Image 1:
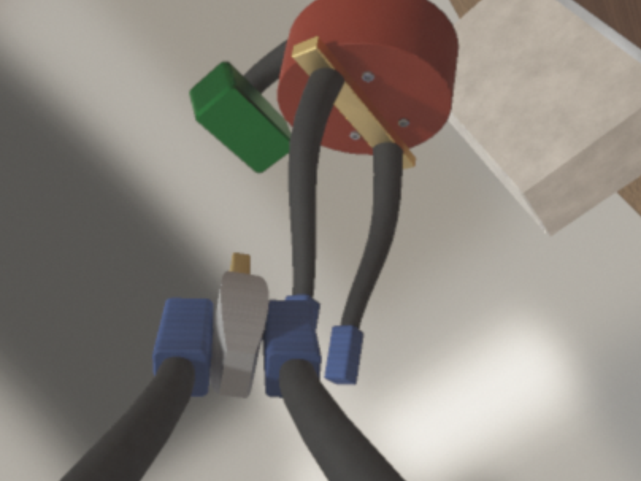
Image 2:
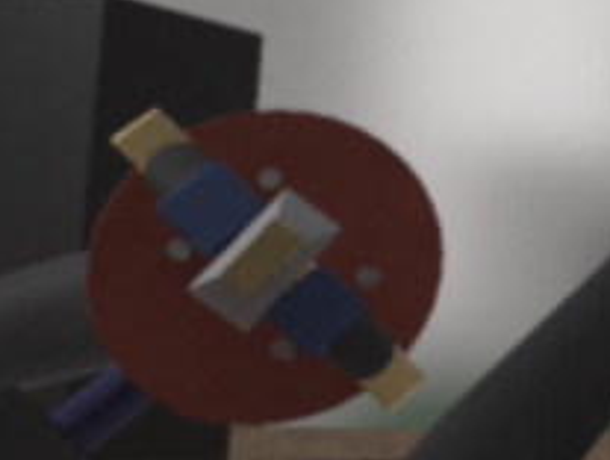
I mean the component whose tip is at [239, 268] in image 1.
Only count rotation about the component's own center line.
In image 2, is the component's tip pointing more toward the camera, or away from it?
Toward

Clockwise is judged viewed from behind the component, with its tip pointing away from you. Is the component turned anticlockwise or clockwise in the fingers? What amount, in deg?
8° clockwise

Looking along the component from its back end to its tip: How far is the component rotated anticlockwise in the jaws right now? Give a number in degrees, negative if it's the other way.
-8

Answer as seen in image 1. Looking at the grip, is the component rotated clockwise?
Yes
